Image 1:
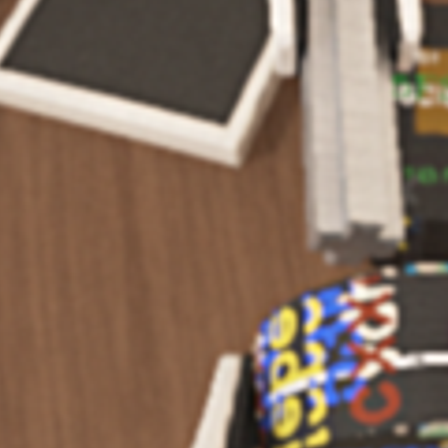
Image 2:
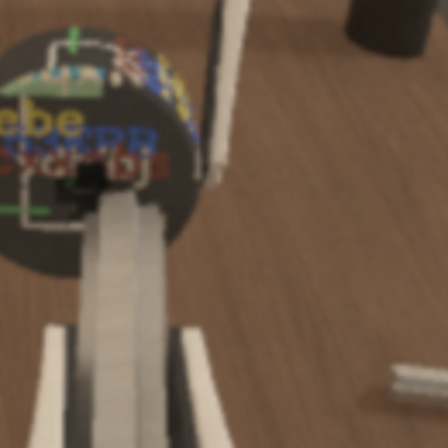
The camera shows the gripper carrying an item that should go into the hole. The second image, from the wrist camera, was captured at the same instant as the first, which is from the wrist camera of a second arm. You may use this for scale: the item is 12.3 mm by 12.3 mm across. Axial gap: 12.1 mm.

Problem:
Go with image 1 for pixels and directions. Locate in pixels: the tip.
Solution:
(355, 247)

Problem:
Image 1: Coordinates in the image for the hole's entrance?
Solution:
(402, 334)

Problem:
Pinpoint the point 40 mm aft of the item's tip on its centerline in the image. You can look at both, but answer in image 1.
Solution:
(343, 25)

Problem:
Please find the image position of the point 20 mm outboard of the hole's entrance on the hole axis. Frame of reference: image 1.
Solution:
(392, 204)

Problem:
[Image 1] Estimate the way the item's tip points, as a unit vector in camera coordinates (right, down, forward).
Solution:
[0.06, 0.93, -0.35]

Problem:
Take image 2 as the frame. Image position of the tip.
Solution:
(124, 220)

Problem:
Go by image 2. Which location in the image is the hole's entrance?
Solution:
(90, 194)

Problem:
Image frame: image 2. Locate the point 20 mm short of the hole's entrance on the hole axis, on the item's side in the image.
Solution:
(88, 257)

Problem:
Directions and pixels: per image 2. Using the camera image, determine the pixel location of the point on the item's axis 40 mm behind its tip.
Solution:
(123, 391)

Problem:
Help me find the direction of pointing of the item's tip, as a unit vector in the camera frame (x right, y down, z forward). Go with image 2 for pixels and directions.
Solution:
[0.02, -0.70, 0.71]

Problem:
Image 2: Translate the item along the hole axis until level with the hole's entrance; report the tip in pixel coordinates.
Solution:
(123, 183)

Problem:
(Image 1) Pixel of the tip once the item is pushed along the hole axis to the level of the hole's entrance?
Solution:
(361, 329)

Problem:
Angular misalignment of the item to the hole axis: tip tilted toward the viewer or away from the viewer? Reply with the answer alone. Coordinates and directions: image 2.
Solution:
toward

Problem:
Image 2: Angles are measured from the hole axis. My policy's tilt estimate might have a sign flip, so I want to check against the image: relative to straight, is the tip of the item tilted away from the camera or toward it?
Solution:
The tip is tilted toward the camera.

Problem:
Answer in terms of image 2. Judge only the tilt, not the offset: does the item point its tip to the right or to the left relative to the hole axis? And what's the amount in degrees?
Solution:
right, 1 degree

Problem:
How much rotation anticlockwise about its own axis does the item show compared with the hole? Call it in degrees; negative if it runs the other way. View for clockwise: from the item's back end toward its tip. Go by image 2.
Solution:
+13

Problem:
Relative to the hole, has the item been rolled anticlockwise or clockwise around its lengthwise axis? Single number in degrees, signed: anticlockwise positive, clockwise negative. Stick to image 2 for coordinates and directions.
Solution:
+13

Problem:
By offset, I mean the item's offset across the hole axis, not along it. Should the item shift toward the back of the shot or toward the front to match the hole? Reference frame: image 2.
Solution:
Toward the back

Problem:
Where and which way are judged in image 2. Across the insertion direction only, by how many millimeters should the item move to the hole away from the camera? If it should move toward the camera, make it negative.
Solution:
+2.3 mm

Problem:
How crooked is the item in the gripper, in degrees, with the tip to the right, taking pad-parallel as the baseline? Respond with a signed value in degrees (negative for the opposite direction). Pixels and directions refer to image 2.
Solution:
+2

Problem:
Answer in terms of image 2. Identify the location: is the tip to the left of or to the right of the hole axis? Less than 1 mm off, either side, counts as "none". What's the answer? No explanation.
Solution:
right

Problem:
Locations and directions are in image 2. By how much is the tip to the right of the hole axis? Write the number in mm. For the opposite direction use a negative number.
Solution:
+5.9

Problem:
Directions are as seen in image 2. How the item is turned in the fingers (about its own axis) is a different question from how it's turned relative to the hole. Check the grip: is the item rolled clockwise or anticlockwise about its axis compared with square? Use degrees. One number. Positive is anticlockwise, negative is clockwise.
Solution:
+13
